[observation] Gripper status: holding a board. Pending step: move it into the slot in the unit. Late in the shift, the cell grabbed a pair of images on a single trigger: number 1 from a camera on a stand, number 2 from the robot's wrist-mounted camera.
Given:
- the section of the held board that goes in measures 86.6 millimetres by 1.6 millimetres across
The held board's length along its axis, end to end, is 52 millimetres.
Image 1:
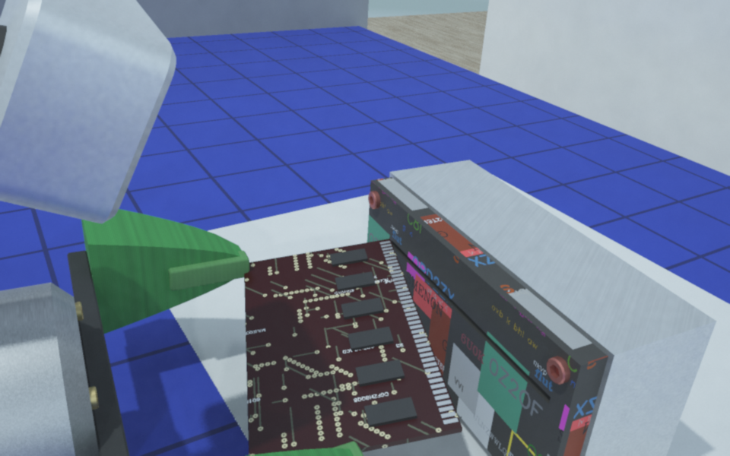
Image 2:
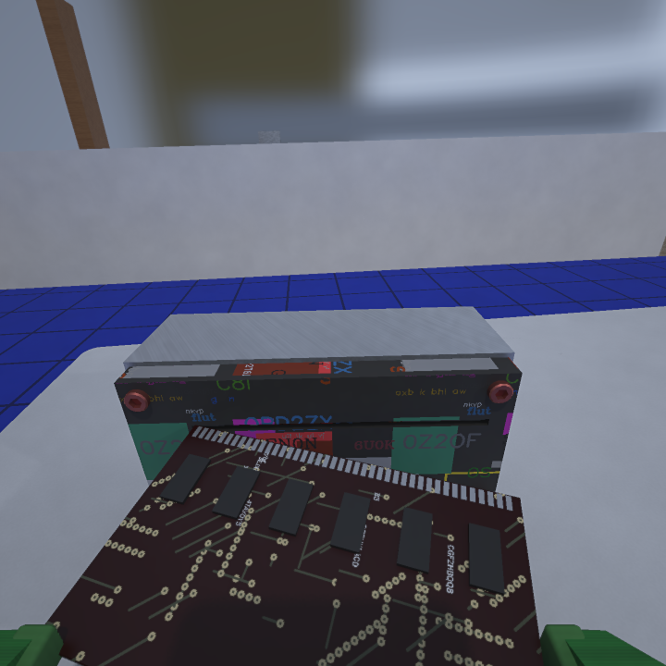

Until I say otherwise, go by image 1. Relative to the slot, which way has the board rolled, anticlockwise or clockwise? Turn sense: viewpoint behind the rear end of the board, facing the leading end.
Clockwise
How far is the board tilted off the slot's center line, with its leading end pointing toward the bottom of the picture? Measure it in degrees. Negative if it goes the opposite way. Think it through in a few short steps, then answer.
Leading end at [419, 317]
50 mm back along its center line: [253, 347]
If it were straight, that would be at [258, 359]
The difference has a component of 12.8 px toward the top of the picture
At about 3.61 px/mm, that's 12.8 / 3.61 = 3.5 mm
Its rear end leans asin(3.5 / 50) = 4° that way, so its leading end points toward the bottom of the picture
=> +4
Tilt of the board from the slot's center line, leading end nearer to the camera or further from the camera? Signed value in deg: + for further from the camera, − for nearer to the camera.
-18
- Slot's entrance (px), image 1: [456, 308]
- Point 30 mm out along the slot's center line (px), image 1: [369, 330]
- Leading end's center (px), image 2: [340, 458]
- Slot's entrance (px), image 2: [339, 425]
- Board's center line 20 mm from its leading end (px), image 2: [317, 533]
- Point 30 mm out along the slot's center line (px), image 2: [342, 515]
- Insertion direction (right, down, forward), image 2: [0.00, -0.44, 0.90]
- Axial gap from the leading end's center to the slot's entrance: 13.3 mm
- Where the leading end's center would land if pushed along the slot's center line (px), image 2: [339, 425]
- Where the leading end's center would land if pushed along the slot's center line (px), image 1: [456, 307]
